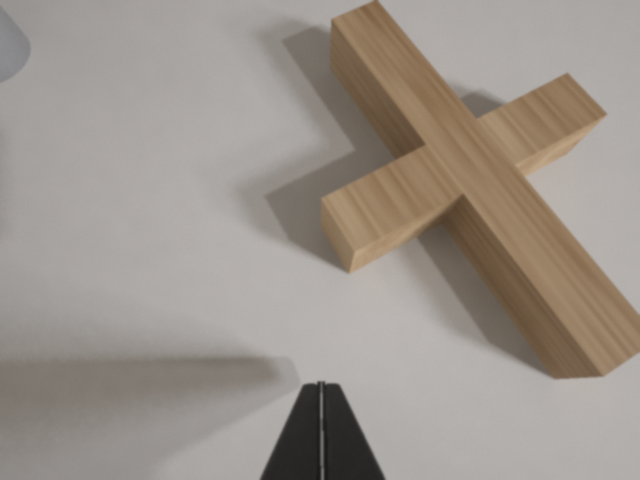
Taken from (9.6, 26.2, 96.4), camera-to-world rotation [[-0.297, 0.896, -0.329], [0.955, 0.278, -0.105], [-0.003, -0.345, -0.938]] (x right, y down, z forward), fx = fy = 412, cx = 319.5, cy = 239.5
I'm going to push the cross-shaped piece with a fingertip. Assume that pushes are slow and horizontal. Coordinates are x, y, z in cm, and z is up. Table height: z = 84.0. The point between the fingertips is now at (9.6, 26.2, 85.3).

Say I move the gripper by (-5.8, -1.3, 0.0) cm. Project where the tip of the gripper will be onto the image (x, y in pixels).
(336, 182)

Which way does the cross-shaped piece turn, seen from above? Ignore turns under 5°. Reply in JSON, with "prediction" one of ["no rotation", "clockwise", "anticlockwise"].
{"prediction": "clockwise"}
